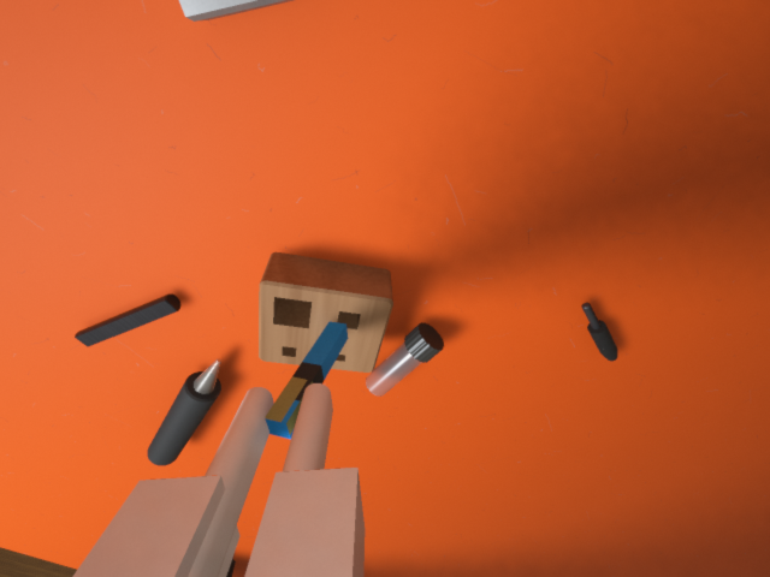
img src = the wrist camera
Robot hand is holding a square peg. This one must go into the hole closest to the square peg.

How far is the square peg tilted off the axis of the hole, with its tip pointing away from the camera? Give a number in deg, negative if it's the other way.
+2
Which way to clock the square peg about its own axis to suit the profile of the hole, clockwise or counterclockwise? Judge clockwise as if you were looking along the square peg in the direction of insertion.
clockwise
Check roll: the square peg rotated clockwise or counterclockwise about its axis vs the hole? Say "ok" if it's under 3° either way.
counterclockwise
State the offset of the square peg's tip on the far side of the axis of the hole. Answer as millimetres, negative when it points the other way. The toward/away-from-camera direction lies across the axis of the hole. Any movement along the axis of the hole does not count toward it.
+3.1
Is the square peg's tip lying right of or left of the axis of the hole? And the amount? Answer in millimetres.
3.8 mm left
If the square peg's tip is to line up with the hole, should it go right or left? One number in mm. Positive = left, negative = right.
-3.8
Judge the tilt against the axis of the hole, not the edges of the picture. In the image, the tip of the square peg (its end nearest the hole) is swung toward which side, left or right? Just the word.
right
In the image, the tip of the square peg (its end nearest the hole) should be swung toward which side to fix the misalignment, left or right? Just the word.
left
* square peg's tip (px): x=338, y=329
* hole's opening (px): x=348, y=320
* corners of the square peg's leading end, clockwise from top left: x=329, y=321, x=346, y=324, x=348, y=338, x=331, y=335
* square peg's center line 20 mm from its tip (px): x=318, y=362
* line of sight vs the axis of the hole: 42°
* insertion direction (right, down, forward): [-0.03, -0.62, 0.78]
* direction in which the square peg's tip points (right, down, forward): [0.29, -0.54, 0.79]
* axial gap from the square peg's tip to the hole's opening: 2.7 mm
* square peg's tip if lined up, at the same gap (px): x=348, y=325
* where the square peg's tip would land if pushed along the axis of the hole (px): x=339, y=325
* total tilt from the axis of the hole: 19°
